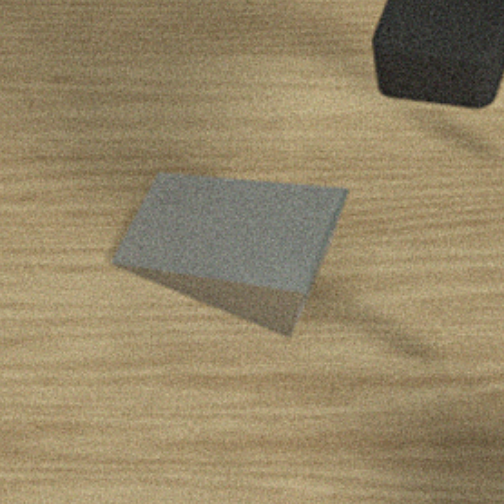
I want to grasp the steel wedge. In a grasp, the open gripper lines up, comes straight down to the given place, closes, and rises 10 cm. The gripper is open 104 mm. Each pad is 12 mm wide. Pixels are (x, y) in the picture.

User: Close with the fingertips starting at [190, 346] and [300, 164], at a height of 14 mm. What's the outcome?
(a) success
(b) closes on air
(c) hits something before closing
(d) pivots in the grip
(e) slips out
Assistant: a
